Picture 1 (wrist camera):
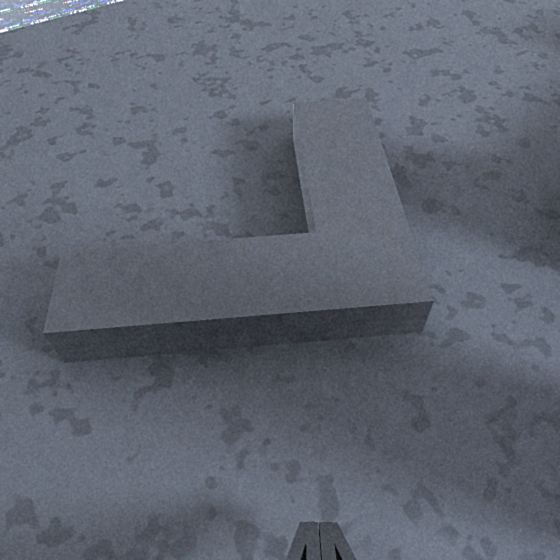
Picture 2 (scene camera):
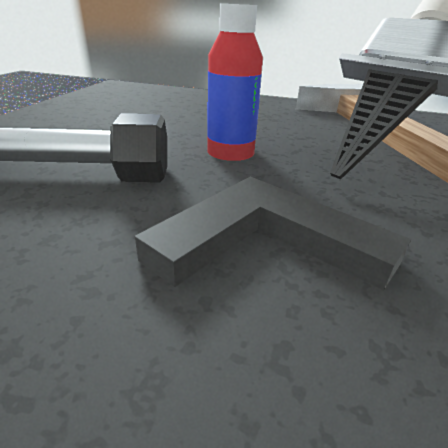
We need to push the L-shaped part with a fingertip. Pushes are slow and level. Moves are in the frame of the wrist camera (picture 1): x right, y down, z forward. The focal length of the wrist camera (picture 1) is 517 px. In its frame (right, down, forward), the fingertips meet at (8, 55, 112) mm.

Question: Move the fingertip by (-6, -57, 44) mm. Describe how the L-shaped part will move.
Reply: It slides along with almost no turn.

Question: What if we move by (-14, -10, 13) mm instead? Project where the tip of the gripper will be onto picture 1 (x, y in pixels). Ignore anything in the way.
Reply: (254, 461)

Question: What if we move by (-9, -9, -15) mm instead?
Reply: (274, 525)

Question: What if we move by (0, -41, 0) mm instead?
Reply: (318, 343)
